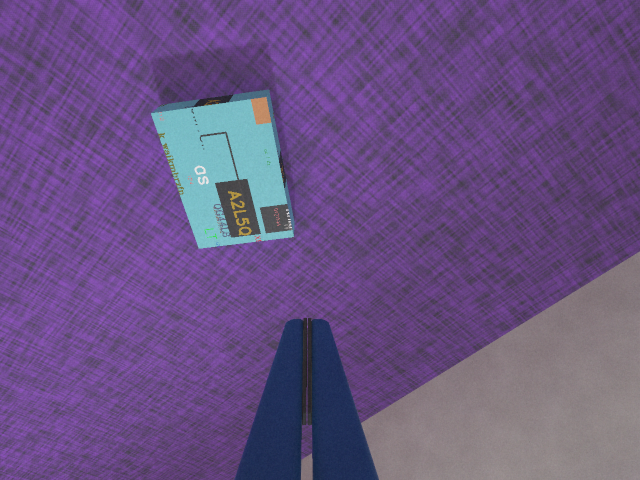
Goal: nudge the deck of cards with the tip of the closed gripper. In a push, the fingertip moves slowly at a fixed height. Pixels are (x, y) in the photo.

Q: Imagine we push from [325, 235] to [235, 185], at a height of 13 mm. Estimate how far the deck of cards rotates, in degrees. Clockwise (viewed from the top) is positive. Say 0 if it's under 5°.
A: 19
